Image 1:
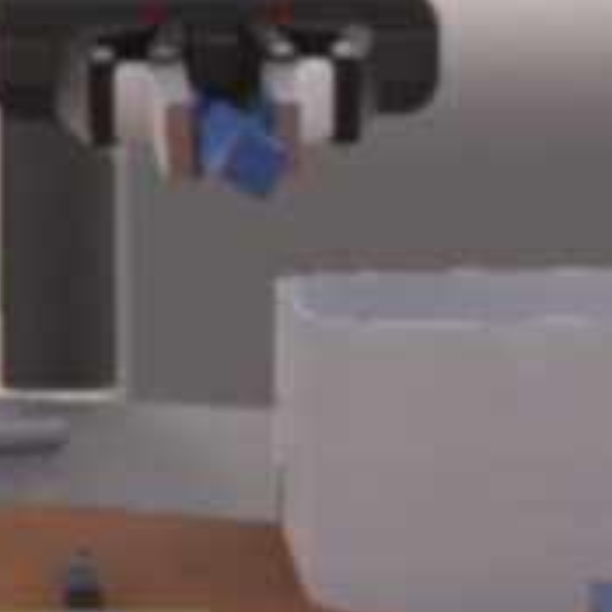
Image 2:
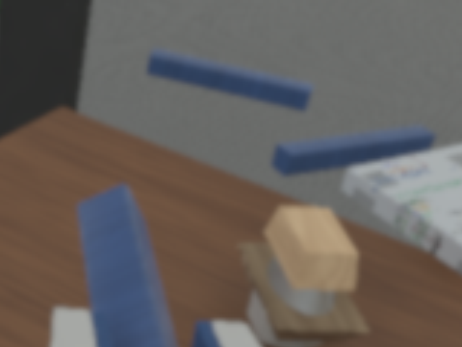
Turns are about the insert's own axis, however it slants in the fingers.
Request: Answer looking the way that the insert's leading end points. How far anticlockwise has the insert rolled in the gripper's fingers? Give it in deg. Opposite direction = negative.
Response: 32
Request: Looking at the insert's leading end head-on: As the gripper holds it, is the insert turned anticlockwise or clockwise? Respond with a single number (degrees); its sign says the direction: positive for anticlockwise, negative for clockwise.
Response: -32
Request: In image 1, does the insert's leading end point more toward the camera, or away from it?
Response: Toward
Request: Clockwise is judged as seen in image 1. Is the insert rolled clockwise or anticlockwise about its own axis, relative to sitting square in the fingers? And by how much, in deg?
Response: Clockwise, 32°
